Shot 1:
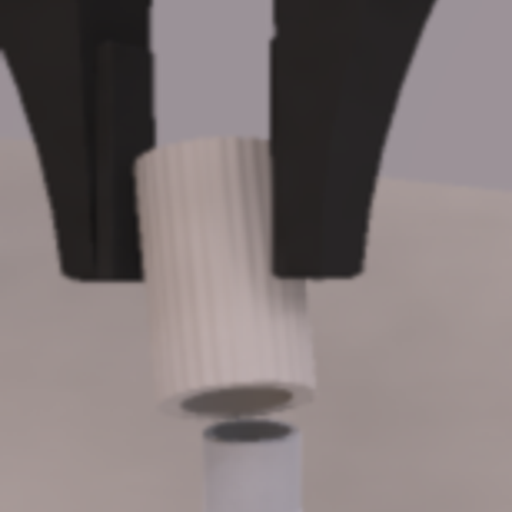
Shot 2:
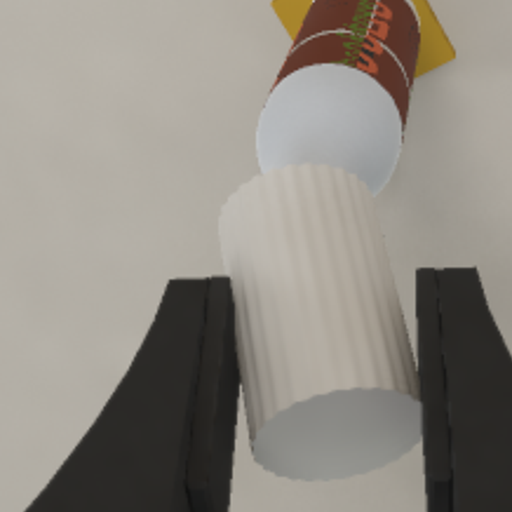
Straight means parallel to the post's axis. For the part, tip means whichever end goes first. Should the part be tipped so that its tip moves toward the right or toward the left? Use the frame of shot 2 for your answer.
Its tip should move toward the right.
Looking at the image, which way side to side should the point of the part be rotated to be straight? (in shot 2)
Right
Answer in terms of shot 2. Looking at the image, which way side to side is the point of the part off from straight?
Left
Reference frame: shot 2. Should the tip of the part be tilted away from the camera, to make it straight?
Yes
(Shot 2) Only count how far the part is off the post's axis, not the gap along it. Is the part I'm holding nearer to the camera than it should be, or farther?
It's nearer than it should be.
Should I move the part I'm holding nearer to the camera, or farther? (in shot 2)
I should move it farther.
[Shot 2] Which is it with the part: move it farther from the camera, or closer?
Move it farther from the camera, 3.5 mm.
